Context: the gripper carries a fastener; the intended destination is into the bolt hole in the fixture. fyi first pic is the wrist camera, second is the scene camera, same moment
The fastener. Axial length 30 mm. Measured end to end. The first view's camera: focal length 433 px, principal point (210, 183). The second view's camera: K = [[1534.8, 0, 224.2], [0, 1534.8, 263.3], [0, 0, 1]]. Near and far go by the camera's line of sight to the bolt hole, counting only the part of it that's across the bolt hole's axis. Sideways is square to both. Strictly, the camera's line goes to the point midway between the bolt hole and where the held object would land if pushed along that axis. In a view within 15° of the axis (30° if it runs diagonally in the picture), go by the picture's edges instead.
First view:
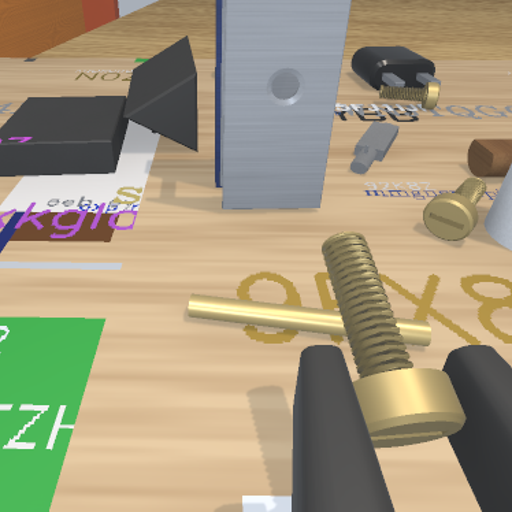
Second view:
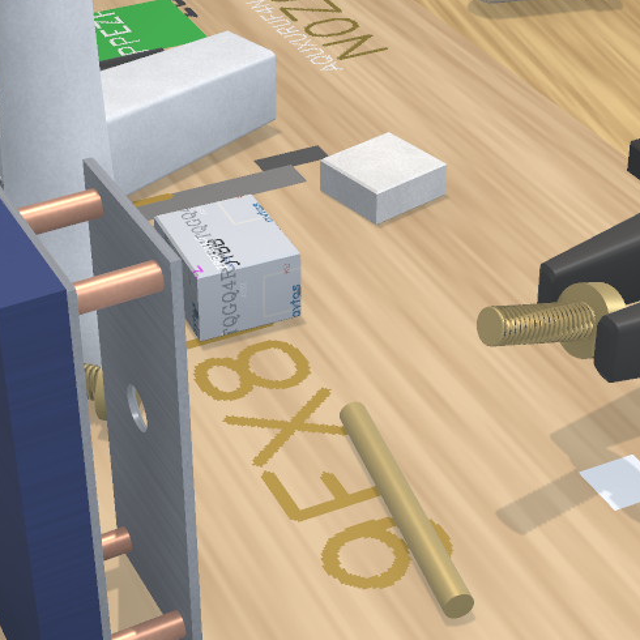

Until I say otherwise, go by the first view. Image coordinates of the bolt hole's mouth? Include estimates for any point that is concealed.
(285, 87)

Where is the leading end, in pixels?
(342, 243)

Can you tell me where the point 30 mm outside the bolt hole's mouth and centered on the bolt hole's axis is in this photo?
(307, 124)

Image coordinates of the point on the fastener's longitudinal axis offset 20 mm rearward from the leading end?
(380, 357)

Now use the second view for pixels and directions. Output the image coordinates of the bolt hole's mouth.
(147, 404)

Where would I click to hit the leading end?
(489, 326)

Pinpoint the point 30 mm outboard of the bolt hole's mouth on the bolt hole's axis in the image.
(300, 355)

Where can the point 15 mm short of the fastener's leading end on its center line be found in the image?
(547, 323)

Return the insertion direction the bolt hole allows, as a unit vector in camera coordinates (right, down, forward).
[-0.90, 0.26, -0.35]

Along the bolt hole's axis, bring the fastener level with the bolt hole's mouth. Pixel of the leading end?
(153, 437)

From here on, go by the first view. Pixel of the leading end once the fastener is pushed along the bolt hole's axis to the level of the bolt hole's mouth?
(278, 105)

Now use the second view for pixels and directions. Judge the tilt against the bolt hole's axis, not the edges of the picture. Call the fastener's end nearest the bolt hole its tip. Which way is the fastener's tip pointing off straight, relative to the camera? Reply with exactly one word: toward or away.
toward

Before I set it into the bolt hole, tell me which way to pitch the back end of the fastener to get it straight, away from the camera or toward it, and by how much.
Toward the camera by 14°

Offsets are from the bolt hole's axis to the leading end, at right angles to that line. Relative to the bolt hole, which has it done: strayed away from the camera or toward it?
away

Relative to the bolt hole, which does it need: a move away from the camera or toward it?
toward

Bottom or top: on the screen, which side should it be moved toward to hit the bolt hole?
top

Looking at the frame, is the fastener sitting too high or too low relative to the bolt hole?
Too low

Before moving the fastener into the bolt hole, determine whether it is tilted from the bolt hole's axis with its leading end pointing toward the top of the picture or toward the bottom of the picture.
Up

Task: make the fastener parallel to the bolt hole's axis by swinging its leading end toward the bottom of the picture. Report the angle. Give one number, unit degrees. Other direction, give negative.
11
